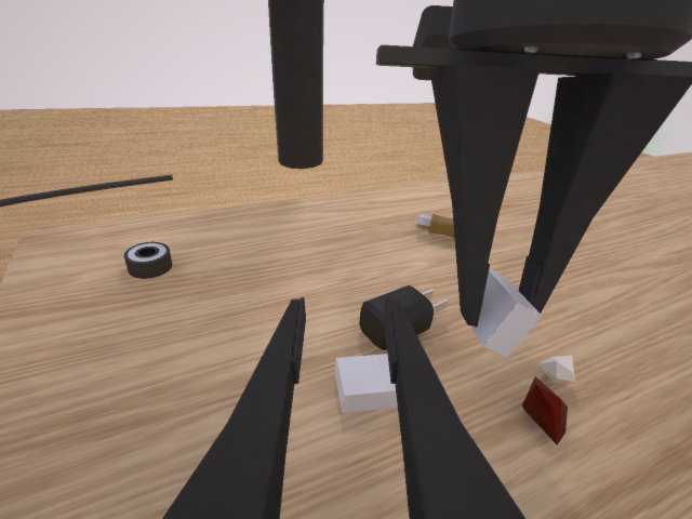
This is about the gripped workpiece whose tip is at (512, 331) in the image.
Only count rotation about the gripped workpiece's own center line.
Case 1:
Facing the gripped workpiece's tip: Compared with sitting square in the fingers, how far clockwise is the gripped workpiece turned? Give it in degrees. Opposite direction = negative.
26
